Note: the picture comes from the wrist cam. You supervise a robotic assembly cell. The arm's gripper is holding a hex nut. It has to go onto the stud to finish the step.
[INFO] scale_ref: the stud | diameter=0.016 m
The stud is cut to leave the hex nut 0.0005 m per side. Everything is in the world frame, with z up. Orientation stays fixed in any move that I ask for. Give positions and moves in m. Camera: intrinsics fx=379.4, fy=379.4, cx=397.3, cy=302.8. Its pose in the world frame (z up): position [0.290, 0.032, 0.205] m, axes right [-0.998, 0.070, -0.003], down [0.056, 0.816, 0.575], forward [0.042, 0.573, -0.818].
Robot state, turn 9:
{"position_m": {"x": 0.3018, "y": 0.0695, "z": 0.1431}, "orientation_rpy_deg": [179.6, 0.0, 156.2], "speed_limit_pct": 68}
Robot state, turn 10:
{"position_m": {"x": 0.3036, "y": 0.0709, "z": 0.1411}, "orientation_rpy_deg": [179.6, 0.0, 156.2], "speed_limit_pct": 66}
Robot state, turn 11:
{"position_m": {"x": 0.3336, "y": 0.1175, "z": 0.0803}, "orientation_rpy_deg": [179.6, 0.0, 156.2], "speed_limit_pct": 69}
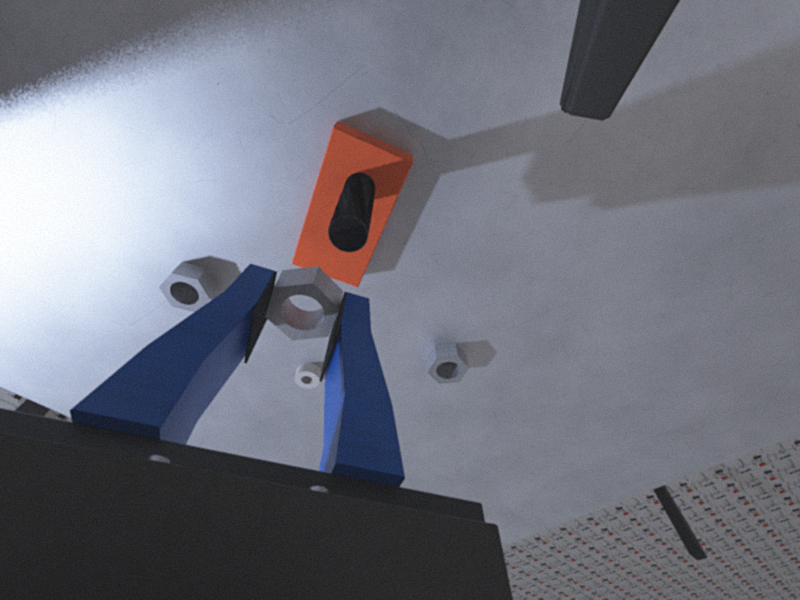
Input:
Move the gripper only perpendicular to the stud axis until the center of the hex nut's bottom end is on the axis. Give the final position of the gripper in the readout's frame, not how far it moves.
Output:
{"x": 0.3135, "y": 0.0927, "z": 0.0803}
